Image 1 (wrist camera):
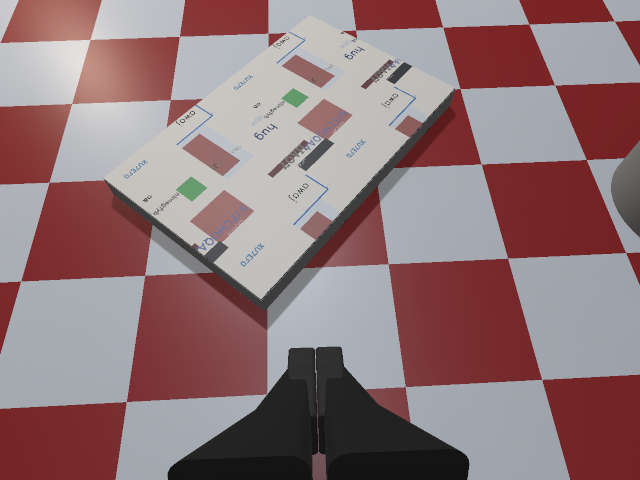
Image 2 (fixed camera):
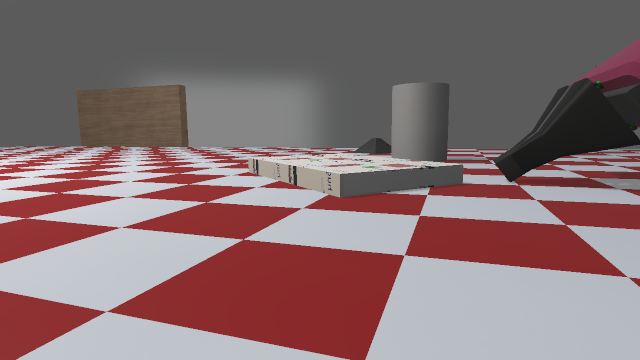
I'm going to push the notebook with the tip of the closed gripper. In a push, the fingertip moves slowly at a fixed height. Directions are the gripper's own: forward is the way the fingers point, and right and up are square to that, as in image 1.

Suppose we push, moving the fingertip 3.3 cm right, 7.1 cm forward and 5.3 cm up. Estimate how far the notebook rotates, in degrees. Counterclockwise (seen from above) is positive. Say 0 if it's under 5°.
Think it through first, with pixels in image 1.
The push goes from (315, 364) to (386, 154).
In image 1, it goes mostly up.
The center of mass is at (290, 139).
The push's line passes right of the center of mass.
Pushing up, right of the center of mass, turns it counterclockwise.
Answer: 9
